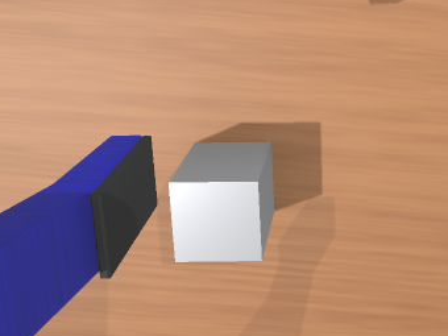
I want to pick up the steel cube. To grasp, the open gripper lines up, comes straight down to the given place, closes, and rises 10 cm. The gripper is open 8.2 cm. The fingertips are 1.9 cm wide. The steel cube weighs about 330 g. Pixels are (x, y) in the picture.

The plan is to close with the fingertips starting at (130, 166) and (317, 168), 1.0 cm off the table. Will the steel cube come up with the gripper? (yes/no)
yes
